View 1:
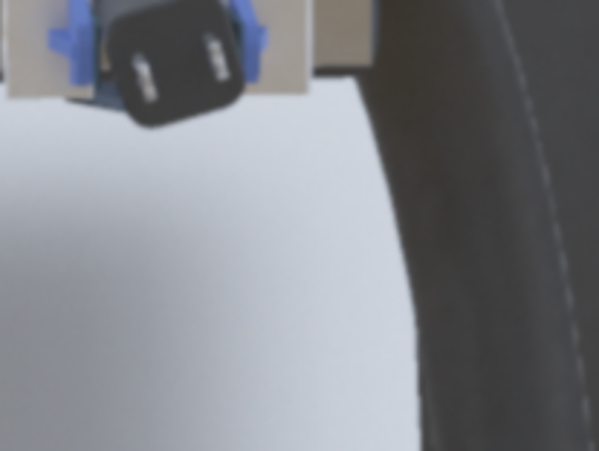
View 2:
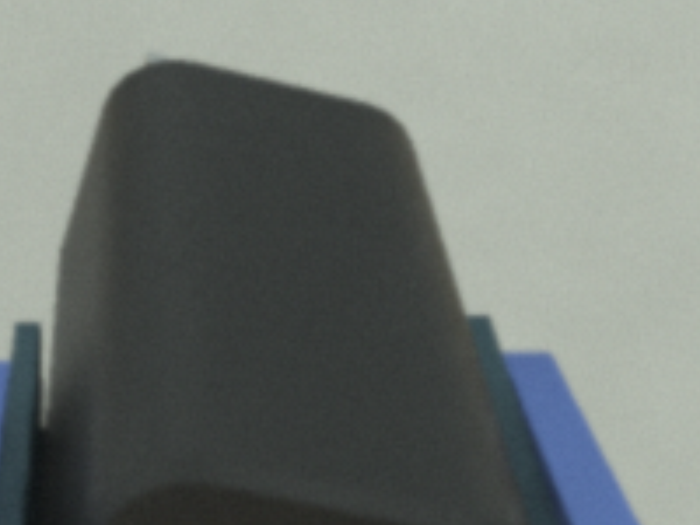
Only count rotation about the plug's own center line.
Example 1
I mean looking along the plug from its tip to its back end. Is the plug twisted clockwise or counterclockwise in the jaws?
counterclockwise
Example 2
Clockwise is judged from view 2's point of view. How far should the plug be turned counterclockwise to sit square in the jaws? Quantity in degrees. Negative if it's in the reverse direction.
16
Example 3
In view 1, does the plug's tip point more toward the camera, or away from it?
toward
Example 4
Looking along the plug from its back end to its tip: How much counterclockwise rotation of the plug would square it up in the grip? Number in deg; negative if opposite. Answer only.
16
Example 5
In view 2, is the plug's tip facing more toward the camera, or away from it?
away
